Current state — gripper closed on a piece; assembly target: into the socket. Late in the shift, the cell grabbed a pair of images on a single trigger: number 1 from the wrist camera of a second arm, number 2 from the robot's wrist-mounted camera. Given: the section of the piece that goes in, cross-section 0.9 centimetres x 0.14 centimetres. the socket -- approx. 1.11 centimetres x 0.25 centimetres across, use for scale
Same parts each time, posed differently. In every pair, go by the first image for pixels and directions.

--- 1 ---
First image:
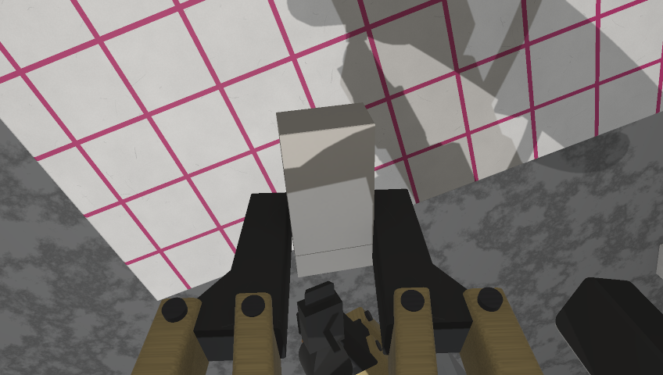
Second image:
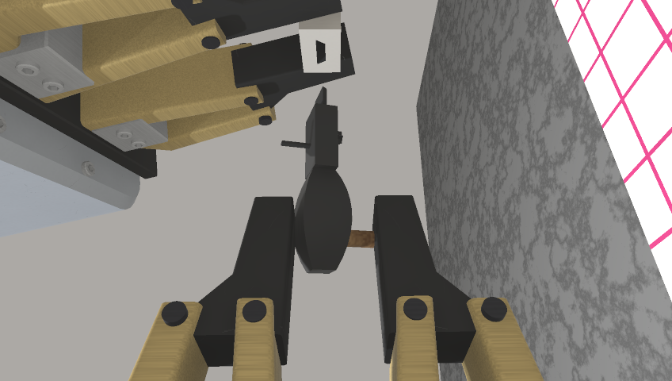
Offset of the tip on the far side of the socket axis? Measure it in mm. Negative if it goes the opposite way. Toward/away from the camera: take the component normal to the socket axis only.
-0.6
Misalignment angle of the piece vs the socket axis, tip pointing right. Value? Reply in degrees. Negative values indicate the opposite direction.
0
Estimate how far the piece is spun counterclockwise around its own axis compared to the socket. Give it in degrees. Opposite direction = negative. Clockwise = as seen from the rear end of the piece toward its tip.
-16

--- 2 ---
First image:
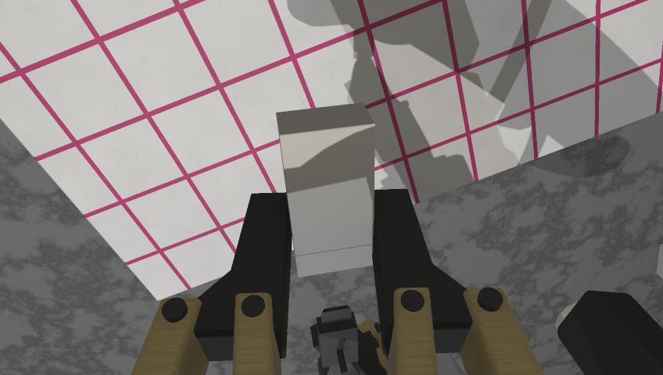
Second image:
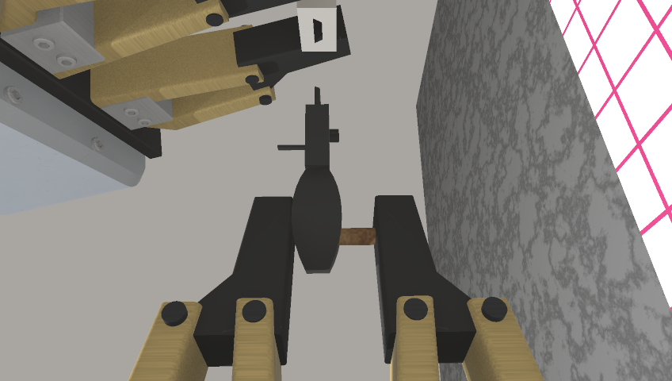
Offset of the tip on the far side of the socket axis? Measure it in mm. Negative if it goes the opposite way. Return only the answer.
0.0
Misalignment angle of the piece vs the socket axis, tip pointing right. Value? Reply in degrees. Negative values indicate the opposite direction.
0
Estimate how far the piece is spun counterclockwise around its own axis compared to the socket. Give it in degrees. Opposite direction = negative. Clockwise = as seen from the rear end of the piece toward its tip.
0

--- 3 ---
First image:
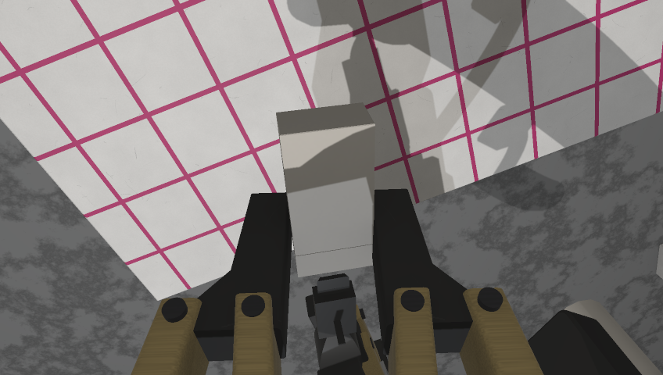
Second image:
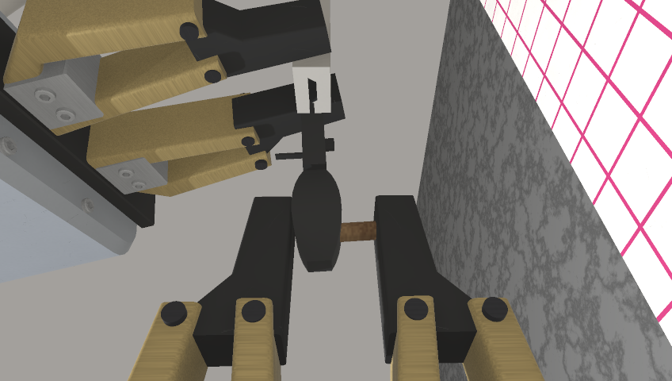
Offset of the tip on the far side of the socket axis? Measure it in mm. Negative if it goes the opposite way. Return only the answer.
0.0
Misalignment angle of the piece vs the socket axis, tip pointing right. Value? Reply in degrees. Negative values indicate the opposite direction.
0
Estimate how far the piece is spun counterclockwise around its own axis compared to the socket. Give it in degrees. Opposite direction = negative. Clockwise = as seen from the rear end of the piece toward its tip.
0
